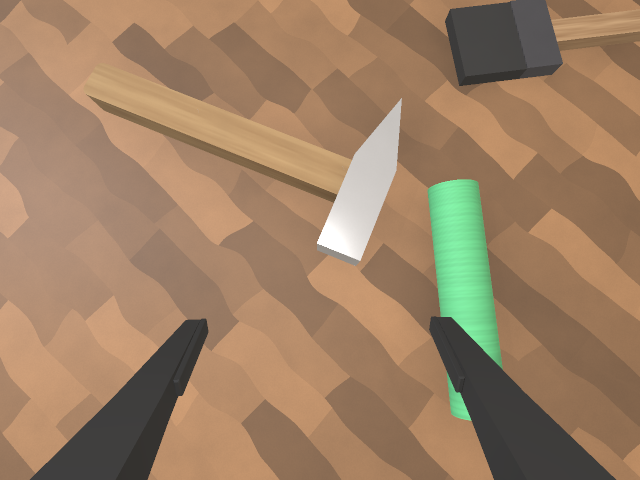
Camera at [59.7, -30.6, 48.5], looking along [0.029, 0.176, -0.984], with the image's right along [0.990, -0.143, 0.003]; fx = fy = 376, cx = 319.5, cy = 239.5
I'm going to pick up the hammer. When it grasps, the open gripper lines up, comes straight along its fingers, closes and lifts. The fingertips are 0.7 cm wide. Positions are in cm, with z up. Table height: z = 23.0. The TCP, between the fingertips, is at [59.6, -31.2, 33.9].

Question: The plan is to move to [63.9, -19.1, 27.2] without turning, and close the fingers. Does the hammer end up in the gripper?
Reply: No.
